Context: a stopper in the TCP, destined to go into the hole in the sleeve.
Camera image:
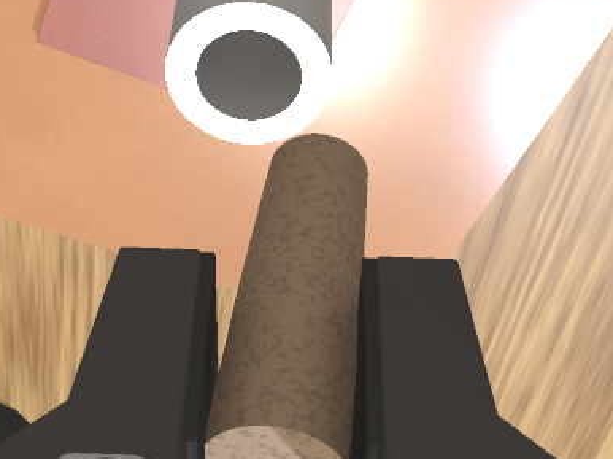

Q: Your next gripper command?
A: Swing the stopper's rear end 5° right and 3° closer to the camera, pivoting on its tip. Shift the stopper 8.6 mm left. Then guide it straight in.
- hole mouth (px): (248, 76)
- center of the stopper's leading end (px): (319, 172)
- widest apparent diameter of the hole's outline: 107 px
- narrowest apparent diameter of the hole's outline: 89 px
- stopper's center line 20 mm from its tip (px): (298, 304)
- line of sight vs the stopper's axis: 42°
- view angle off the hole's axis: 34°
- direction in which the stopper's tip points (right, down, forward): [0.11, -0.75, 0.65]
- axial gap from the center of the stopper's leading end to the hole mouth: 17.6 mm
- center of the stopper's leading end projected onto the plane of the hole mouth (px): (320, 81)
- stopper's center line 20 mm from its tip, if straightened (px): (317, 298)
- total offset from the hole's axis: 8.6 mm
